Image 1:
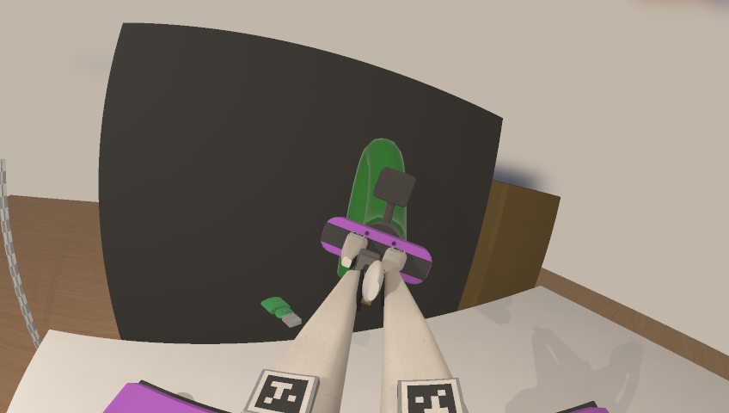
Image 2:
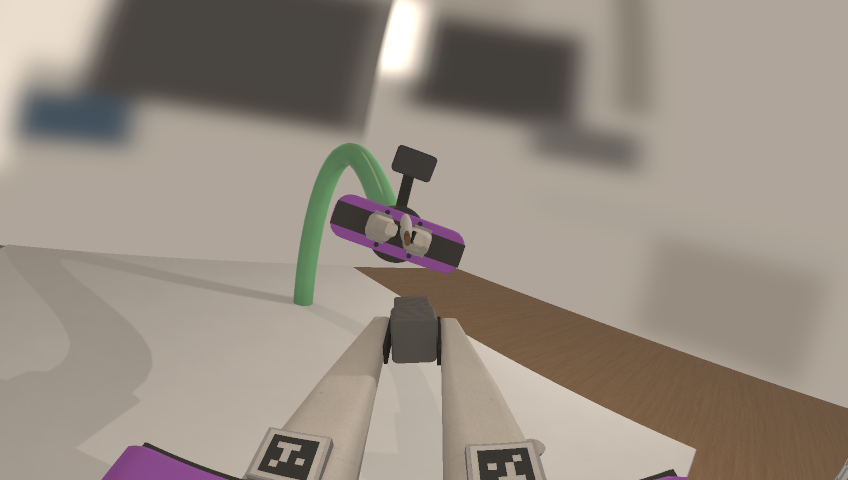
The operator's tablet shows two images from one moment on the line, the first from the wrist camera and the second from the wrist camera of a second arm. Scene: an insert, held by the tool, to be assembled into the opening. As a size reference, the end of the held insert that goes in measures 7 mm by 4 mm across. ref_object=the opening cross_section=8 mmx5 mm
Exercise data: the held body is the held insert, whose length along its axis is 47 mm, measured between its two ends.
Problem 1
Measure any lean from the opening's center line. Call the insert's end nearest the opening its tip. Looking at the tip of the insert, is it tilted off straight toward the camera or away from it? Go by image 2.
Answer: Away
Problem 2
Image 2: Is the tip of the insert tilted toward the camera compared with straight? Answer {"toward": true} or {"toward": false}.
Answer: {"toward": false}
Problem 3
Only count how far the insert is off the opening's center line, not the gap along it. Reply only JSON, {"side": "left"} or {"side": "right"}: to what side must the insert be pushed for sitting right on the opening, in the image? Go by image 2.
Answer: {"side": "left"}
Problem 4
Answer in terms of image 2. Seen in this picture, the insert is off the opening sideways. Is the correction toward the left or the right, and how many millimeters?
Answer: Toward the left, 2 mm
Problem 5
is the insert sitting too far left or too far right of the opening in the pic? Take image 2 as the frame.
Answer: too far right
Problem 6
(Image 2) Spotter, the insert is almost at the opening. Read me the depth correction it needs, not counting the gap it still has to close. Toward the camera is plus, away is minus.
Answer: -17 mm
